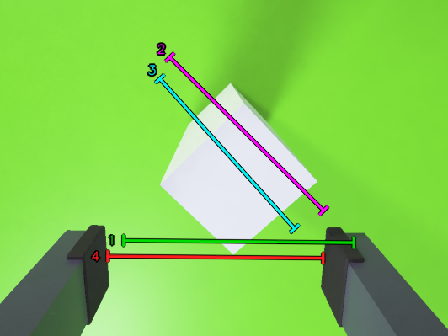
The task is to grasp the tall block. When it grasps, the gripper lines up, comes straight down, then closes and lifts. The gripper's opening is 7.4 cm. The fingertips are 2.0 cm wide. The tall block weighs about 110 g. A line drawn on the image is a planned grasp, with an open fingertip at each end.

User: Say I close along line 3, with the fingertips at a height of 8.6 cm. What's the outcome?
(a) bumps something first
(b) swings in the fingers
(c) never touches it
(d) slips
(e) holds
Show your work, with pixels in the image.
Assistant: Open fingertips: (159, 78) and (294, 228)
Way in: clear.
The fingers overlap it by 3.2 cm from their tips.
Width at the pads: 3.0 cm
Once gripped, the pads press on it head-on.
Weight: about 110 g
Center of mass: (231, 143), 0.1 cm horizontally from the middle of where it's gripped
The pads can hold that.
Answer: e
